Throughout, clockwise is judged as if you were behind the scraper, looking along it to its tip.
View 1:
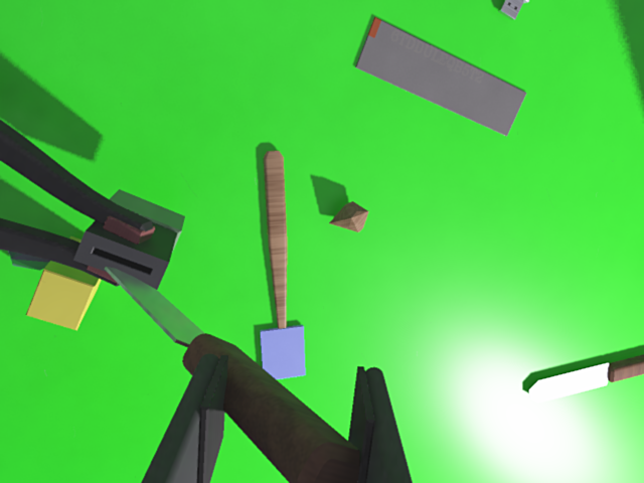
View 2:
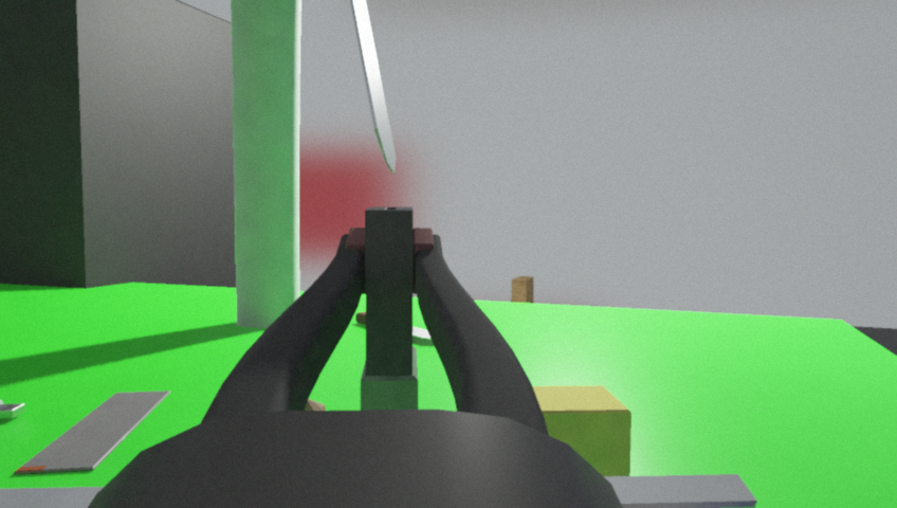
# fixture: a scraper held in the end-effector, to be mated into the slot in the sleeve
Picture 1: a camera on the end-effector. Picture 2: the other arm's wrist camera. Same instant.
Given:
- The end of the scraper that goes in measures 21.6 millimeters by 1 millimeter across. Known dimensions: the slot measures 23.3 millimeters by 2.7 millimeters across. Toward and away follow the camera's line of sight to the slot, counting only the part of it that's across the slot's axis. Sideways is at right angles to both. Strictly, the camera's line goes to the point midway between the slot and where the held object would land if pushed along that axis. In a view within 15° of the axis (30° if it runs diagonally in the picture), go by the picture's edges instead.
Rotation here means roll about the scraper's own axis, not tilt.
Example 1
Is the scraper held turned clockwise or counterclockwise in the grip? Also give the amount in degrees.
clockwise, 31.1 degrees
